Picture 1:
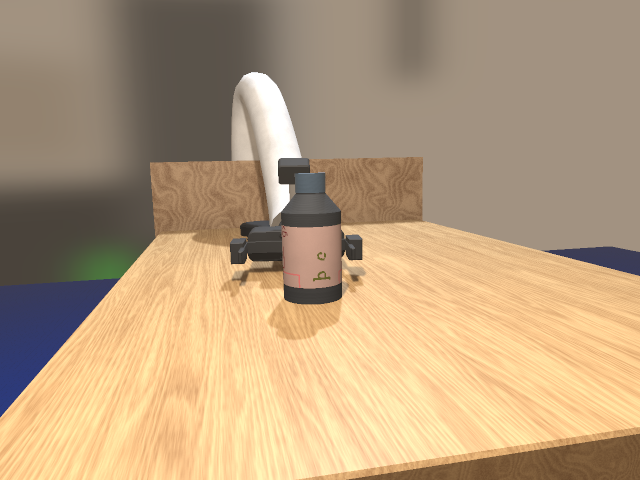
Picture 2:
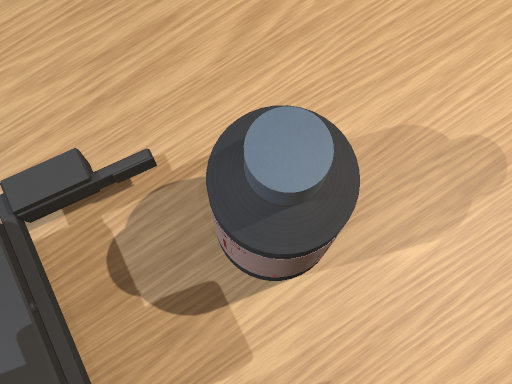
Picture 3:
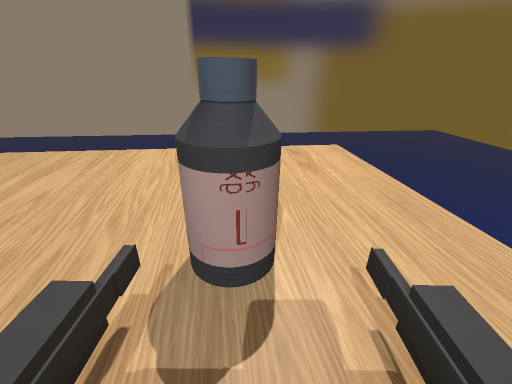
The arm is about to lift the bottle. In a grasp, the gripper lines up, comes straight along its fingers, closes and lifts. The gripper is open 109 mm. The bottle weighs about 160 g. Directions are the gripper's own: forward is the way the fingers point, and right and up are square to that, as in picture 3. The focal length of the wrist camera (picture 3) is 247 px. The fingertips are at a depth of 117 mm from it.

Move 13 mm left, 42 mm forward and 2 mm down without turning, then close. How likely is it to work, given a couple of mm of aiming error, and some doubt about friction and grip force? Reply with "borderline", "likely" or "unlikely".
likely
